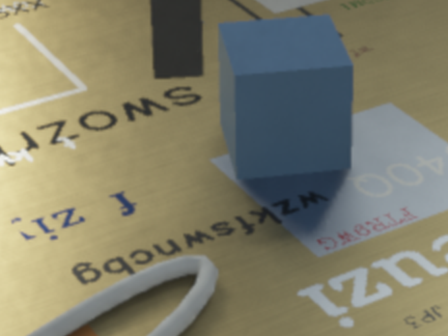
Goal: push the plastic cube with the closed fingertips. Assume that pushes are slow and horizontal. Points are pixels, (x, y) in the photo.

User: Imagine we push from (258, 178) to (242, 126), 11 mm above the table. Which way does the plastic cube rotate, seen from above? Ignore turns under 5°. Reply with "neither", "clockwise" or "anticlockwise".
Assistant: clockwise
